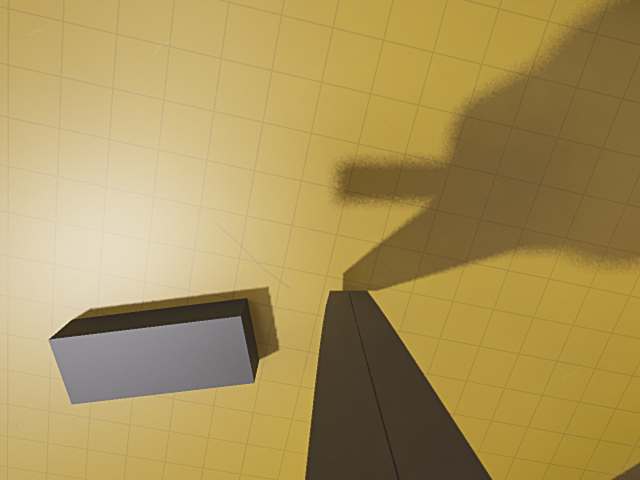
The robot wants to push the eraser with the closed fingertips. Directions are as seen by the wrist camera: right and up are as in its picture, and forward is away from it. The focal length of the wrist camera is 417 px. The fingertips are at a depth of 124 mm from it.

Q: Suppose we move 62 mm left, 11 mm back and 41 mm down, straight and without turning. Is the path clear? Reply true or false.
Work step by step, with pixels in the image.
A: Path of the gripper's tip: (347, 297) to (121, 452)
Height above the table: 6 mm to 27 mm
Nothing is in the way.
Answer: true
